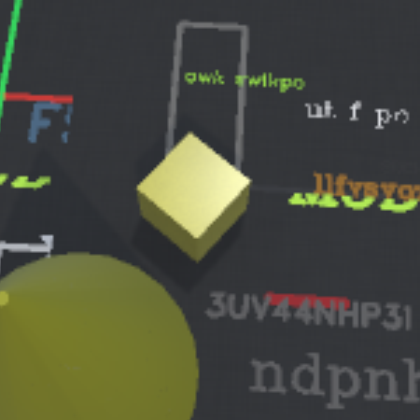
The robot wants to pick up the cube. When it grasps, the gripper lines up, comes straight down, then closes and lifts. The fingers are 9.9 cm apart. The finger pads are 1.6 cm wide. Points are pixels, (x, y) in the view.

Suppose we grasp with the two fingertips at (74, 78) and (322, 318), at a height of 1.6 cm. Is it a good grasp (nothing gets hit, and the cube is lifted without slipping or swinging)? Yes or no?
Yes
